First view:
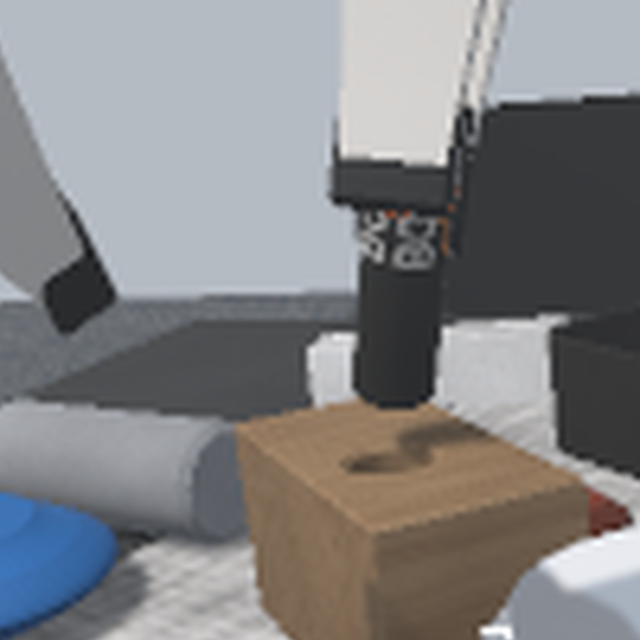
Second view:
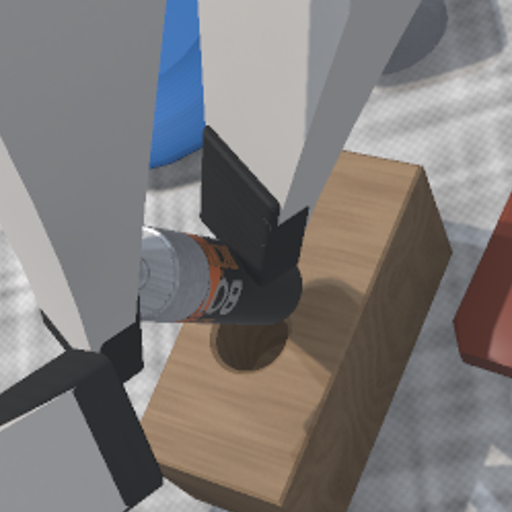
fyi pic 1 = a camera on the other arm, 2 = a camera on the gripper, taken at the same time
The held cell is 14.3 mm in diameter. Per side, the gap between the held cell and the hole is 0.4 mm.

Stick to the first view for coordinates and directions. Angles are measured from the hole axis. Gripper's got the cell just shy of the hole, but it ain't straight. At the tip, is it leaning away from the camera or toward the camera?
Away
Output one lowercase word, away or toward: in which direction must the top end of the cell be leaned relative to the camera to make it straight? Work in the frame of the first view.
away
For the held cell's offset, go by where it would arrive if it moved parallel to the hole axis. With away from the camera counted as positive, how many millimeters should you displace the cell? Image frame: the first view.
-8 mm
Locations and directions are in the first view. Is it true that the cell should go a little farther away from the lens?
No
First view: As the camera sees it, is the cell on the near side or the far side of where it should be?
the far side
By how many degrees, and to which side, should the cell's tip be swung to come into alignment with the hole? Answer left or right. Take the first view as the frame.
10 degrees, right
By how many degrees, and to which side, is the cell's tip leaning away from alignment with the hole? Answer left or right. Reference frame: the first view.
10 degrees, left
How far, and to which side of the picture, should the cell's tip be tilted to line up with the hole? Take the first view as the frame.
10° to the right
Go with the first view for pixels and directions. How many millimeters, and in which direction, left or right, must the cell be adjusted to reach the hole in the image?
2 mm, left
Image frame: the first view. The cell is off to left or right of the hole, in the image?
Right
